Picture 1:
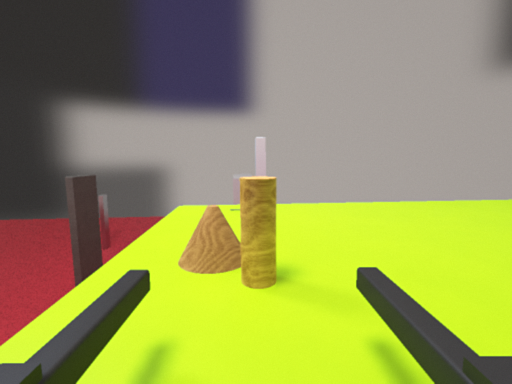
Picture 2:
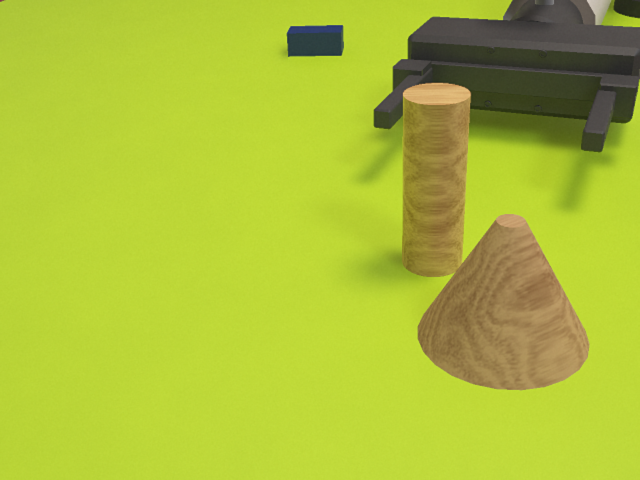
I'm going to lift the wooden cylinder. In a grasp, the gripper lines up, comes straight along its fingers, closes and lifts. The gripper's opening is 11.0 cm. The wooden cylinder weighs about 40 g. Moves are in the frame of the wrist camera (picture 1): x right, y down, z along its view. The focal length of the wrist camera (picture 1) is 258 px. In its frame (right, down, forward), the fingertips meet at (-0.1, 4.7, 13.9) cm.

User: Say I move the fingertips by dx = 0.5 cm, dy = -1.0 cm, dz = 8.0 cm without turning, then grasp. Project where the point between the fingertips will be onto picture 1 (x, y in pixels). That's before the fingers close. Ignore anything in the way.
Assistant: (260, 235)

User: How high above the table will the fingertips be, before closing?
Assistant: 4.2 cm

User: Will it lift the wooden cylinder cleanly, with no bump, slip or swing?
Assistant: Yes.
